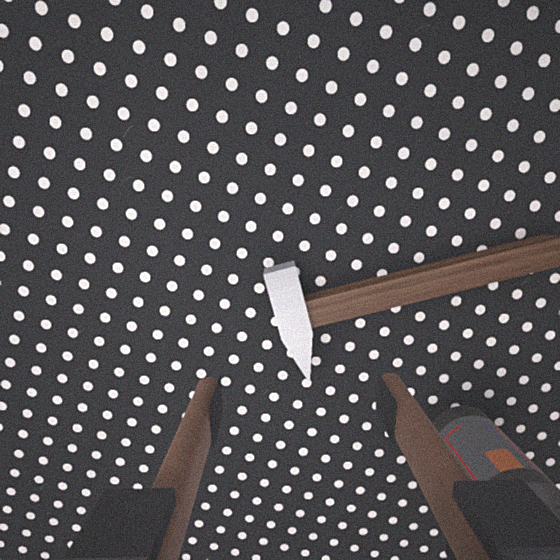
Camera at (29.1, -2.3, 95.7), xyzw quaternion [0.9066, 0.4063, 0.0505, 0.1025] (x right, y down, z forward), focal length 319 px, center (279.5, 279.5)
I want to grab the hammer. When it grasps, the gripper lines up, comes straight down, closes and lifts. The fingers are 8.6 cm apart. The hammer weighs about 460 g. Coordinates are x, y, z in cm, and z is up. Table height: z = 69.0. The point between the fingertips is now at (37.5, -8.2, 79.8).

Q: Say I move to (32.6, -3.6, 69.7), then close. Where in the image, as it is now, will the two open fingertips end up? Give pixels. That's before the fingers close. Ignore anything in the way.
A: (241, 250) and (346, 248)

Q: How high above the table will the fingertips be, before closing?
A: 0.7 cm

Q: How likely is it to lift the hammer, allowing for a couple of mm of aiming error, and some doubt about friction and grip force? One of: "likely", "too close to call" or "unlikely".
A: unlikely
